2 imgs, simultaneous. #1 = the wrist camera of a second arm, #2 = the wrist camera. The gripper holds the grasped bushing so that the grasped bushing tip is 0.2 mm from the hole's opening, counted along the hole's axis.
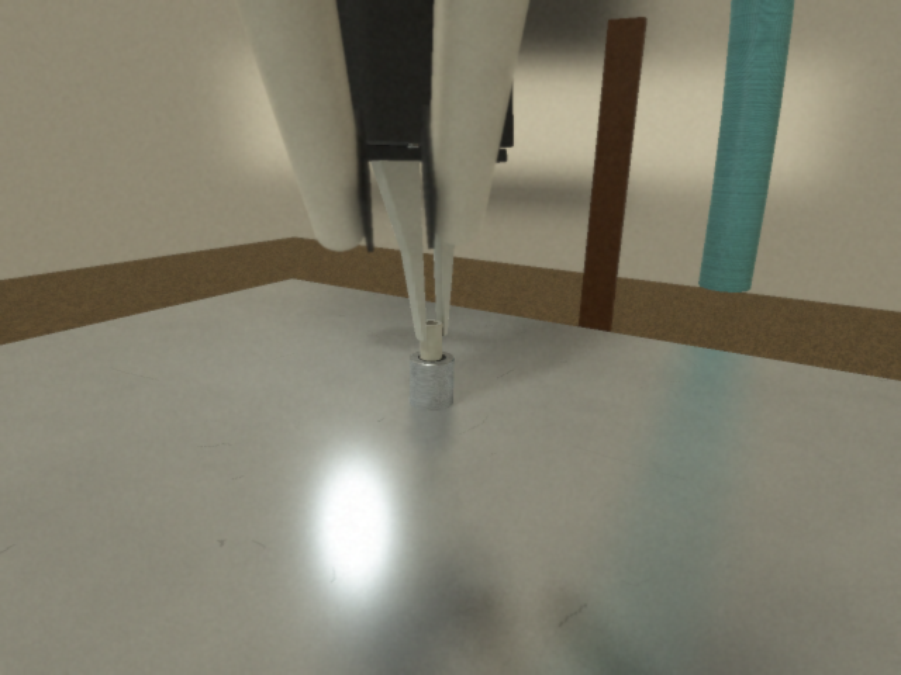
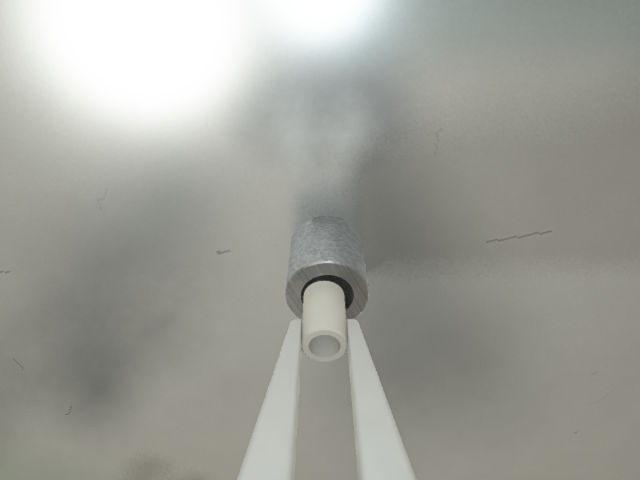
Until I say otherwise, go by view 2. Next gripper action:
It's lined up and straight, so guide it straight in.
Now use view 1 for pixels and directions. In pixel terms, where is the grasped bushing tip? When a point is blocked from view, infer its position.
(430, 357)
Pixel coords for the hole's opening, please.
(432, 357)
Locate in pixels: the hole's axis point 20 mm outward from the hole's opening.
(432, 316)
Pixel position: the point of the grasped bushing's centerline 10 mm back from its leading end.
(431, 337)
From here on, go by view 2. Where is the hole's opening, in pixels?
(327, 296)
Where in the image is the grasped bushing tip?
(323, 296)
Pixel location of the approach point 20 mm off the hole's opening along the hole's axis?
(328, 355)
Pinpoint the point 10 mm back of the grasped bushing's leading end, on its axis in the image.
(324, 324)
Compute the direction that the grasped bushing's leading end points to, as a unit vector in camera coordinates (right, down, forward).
[0.00, -0.53, 0.85]
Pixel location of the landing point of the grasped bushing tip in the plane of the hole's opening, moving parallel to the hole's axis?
(323, 296)
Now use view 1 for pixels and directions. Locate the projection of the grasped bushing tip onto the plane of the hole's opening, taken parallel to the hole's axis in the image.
(430, 357)
